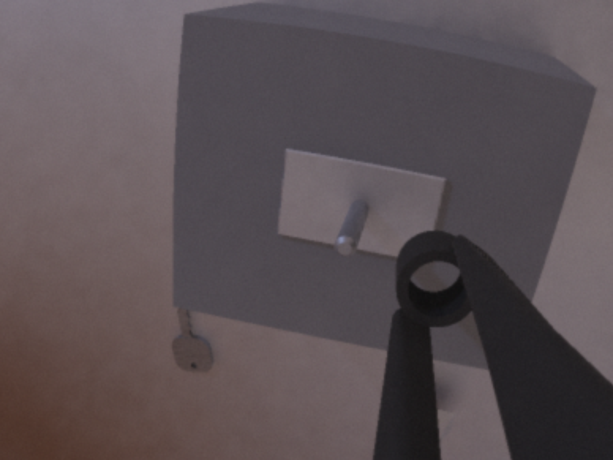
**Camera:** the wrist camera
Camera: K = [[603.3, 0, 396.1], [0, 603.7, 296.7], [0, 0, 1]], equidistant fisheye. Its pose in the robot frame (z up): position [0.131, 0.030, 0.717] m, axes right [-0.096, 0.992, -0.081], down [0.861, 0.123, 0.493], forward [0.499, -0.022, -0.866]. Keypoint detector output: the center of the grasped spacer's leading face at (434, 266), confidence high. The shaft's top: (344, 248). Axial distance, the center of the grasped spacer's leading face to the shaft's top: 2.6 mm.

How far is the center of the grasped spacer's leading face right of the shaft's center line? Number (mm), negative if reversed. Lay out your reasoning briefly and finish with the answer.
Leading end at (434, 266), shaft at (344, 248)
Gap along the axis ≈ 2.6 mm
Pushed straight on, it lands at (434, 262)
Its miss has a component of 90.6 px right
Scale that way ≈ 3.48 px/mm
Offset = 90.6 / 3.48 = 26.0 mm
So: 26.0

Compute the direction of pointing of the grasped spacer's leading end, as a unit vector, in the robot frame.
[0.12, -0.07, -0.99]

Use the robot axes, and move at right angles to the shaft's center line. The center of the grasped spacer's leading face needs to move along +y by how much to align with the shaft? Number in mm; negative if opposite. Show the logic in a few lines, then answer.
Move right ≈ -26.1 mm, along [0.10, 1.00, 0.00]
Move farther from the camera ≈ 1.6 mm, along [1.00, -0.10, 0.00]
y: -26.1 × 1.0 + 1.6 × -0.1 = -26.3 mm
So: -26.3

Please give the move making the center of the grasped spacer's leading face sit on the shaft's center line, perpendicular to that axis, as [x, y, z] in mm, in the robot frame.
[-0.9, -26.1, 0.0]

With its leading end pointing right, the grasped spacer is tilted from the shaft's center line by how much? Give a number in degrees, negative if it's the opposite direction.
-3

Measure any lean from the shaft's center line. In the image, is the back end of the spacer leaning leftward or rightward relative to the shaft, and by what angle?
Rightward, 3°

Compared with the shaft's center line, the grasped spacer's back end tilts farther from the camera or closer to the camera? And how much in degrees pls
7 degrees closer

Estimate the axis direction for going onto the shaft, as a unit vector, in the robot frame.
[0.00, 0.00, -1.00]
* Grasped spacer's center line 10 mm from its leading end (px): (436, 279)
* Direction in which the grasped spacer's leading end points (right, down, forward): [0.00, -0.39, 0.92]
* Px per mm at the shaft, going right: 3.4
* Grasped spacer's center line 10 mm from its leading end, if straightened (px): (433, 282)
